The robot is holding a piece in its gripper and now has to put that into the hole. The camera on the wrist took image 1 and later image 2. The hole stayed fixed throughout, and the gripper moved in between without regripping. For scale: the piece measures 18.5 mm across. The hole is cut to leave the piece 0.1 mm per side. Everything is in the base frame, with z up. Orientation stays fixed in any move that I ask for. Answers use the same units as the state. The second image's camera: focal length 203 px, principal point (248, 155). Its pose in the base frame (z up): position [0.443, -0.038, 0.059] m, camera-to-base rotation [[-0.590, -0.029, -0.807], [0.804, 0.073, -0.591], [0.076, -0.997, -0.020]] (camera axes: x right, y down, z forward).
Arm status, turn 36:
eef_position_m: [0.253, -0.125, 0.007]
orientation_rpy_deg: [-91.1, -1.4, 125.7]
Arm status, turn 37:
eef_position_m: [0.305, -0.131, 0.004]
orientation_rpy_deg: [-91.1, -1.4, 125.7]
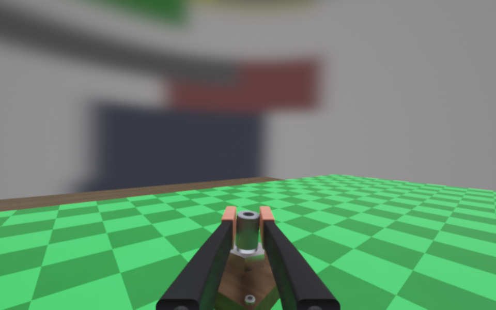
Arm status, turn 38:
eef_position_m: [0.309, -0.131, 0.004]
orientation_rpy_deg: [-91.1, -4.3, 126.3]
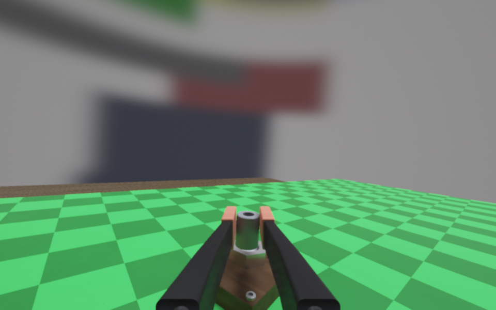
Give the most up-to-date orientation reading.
[-91.1, -4.3, 126.3]
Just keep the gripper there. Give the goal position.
[0.309, -0.131, 0.004]
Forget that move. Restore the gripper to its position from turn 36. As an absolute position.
[0.253, -0.125, 0.007]
